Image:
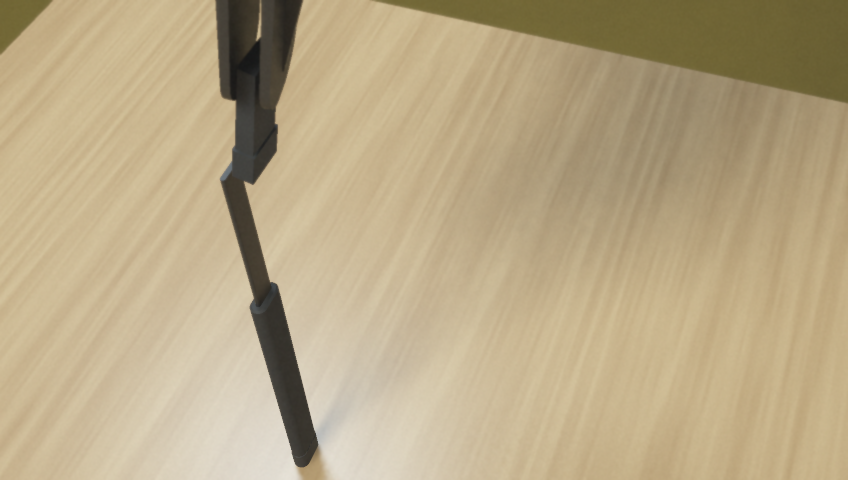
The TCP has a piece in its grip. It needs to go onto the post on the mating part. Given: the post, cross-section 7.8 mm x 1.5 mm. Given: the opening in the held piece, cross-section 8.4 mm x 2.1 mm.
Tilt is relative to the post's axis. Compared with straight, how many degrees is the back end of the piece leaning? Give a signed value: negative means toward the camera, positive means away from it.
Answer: -8°
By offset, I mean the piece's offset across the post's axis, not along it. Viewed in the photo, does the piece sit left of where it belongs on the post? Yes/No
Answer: No
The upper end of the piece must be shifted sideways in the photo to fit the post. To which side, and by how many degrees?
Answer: Left, 9°
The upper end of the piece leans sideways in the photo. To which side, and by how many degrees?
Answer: Right, 9°
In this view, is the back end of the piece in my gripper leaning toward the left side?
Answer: No
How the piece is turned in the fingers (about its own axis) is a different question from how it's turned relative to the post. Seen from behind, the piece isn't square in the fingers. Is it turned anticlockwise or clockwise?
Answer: clockwise
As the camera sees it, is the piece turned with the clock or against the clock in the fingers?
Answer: with
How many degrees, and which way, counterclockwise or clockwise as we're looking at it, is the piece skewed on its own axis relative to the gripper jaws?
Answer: 13 degrees clockwise
